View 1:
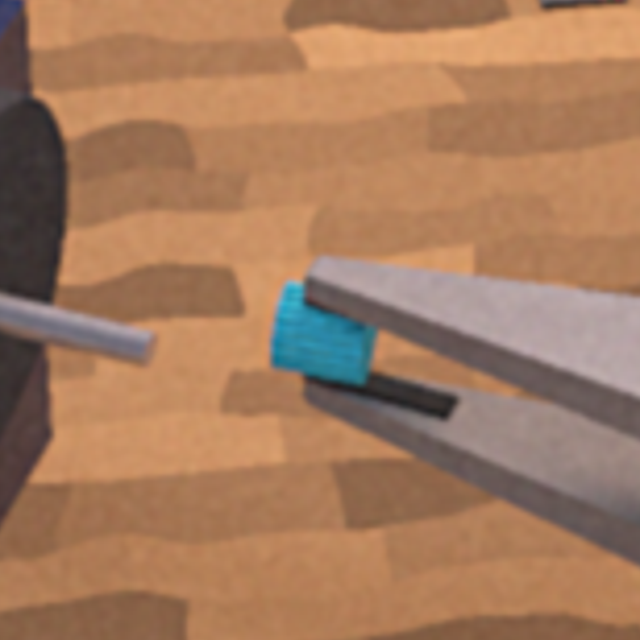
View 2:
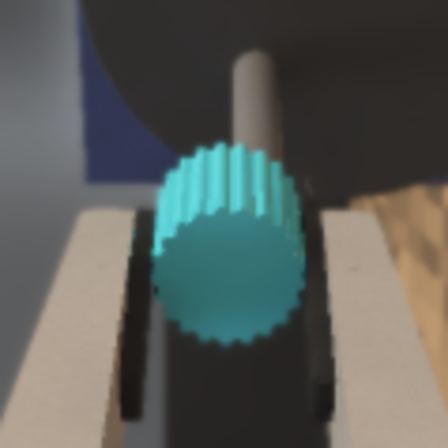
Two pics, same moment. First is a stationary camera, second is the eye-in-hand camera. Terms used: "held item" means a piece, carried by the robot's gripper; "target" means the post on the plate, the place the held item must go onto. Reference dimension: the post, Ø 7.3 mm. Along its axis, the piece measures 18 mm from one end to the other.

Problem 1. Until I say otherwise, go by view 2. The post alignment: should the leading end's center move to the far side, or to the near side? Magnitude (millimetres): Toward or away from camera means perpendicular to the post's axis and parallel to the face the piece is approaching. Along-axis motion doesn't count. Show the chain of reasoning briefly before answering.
View 2: leading end at x=228, y=208, post at x=259, y=195
View 1: leading end at x=280, y=324, post at x=150, y=350
Let g be the gap along the axis, d the offset away from view 2's camera, and s the offset to the right in view 2
s ≈ -4.1 mm
In view 2 it looks 1.5 mm out along the axis: 0.51 g + 0.86 d + 0.02 s = 1.5
In view 1 it looks 23.2 mm out along the axis: 0.96 g - 0.19 d + 0.2 s = 23.2
Solving: g = 22.7 mm, d = -11.6 mm
So: 11.6 mm to the far side
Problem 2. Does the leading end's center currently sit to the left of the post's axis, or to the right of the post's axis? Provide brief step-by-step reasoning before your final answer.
Leading end at x=228, y=208, post at x=259, y=195
Gap along the axis ≈ 22.7 mm
Pushed straight on, it lands at x=229, y=124
Its miss has a component of 29.2 px left
Scale that way ≈ 7.1 px/mm
Offset = 29.2 / 7.1 = 4.1 mm
So: left
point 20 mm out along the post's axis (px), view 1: x=247, y=374
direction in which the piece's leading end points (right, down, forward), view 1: [-0.98, -0.18, 0.00]
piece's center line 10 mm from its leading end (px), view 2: x=228, y=245
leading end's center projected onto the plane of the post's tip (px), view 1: x=171, y=297
